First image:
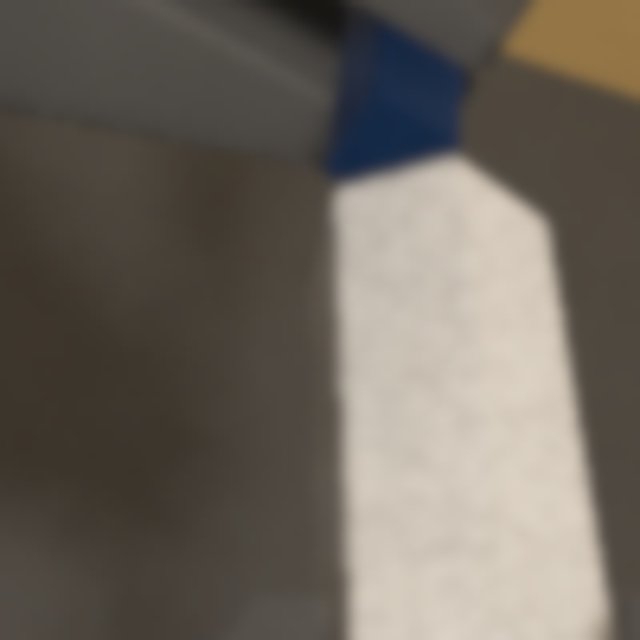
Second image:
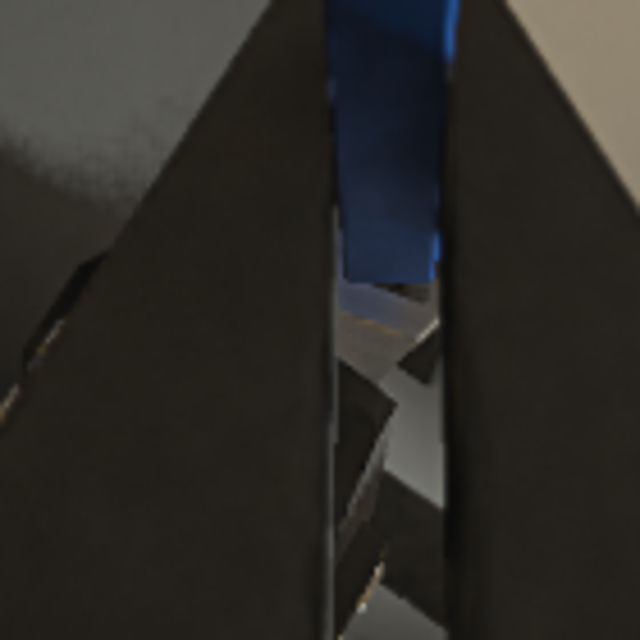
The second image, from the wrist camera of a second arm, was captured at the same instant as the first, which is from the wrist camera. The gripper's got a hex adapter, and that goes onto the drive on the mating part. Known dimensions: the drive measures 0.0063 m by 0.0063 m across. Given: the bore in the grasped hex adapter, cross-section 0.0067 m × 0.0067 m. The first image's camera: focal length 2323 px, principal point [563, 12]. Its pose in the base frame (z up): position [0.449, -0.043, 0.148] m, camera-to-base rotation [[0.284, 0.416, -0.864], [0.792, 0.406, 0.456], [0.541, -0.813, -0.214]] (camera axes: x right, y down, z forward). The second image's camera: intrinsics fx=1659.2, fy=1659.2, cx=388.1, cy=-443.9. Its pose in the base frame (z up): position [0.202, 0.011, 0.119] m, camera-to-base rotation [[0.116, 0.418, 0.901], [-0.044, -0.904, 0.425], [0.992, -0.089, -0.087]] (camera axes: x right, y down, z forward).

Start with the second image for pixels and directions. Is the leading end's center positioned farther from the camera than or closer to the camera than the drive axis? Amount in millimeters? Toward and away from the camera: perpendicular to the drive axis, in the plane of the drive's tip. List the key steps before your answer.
The second image: leading end at [398, 244], drive at [388, 235]
The first image: leading end at [427, 251], drive at [392, 157]
Let g be the gap along the axis, d the offset away from the second image's camera, and s the offset to the right in the second image
s ≈ 0.8 mm
In the second image it looks 0.7 mm out along the axis: 0.28 g - 0.96 d + 0.01 s = 0.7
In the first image it looks 5.2 mm out along the axis: 0.47 g + 0.38 d - 0.8 s = 5.2
Solving: g = 10.5 mm, d = 2.3 mm
=> Farther, 2.3 mm

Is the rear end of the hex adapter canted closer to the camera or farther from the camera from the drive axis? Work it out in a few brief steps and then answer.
Leading end at [398, 244]
30 mm back along its center line: [371, 291]
If it were straight, that would be at [397, 343]
The difference has a component of 50.1 px farther from the camera
At about 11.72 px/mm, that's 50.1 / 11.72 = 4.3 mm
Its rear end leans asin(4.3 / 30) = 8° that way, so its leading end points closer to the camera
=> Farther

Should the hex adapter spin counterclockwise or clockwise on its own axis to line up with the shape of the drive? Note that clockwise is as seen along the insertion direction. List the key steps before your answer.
Across its leading end, its midline runs from [318, 215] to [480, 274]
Matched to the drive, that would run from [313, 243] to [483, 246]
So it's rolled about 18° counterclockwise
=> Clockwise

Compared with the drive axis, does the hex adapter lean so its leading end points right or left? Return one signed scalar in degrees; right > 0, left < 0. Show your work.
Leading end at [398, 244]
30 mm back along its center line: [371, 291]
If it were straight, that would be at [397, 343]
The difference has a component of 26.8 px left
At about 10.97 px/mm, that's 26.8 / 10.97 = 2.4 mm
Its rear end leans asin(2.4 / 30) = 5° that way, so its leading end points right
=> 5

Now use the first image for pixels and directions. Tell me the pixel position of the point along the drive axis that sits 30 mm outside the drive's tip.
[367, 441]

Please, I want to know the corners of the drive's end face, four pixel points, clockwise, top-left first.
[373, 92], [463, 142], [410, 220], [321, 172]

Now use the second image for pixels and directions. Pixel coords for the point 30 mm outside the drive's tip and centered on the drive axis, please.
[388, 341]

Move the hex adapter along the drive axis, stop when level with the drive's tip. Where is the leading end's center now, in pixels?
[399, 201]

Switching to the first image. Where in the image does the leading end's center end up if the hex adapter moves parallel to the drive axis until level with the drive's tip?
[431, 165]

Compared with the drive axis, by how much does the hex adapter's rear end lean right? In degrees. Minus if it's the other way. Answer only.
5

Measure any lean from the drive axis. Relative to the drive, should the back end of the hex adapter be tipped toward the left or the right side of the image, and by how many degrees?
Toward the left side, 5 degrees
